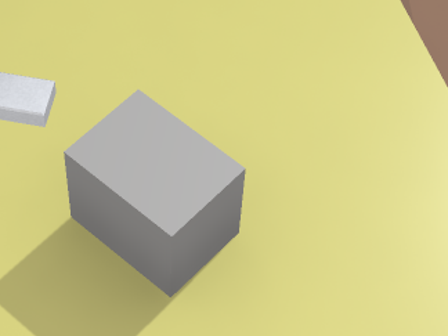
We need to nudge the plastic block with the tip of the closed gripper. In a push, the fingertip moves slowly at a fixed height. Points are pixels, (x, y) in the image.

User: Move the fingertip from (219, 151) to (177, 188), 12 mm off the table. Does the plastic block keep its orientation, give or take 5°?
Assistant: Yes
